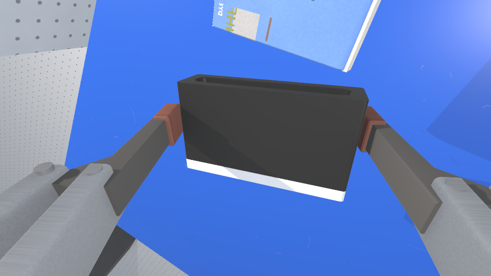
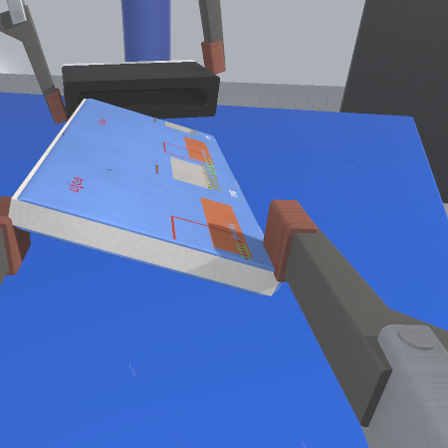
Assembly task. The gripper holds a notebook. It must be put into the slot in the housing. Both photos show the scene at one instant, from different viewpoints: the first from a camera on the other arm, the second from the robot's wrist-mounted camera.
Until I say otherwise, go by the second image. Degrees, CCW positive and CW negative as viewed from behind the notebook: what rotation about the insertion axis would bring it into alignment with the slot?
16°
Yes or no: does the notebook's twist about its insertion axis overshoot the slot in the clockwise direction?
Yes
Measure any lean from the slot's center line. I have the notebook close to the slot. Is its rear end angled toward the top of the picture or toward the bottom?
Top
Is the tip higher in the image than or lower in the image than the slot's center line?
lower
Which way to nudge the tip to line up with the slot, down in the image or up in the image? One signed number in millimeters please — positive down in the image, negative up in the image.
-8.1
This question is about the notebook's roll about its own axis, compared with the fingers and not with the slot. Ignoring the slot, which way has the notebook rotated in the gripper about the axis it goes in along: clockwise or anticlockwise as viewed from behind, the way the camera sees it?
clockwise
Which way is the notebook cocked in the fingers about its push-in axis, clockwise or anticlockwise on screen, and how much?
clockwise, 16°
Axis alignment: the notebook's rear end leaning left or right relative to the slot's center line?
left
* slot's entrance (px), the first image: [266, 84]
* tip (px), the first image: [272, 45]
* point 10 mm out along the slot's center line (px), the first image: [268, 60]
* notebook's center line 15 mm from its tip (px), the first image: [281, 6]
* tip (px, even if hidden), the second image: [149, 125]
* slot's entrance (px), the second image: [143, 100]
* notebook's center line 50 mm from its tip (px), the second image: [149, 156]
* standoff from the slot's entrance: 15.6 mm
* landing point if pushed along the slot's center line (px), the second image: [143, 116]
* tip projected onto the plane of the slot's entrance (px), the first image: [270, 80]
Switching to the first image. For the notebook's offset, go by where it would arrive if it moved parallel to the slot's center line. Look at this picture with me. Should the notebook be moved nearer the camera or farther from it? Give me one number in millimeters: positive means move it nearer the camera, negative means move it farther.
+8.0 mm
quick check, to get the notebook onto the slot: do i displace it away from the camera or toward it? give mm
toward the camera, 8.0 mm
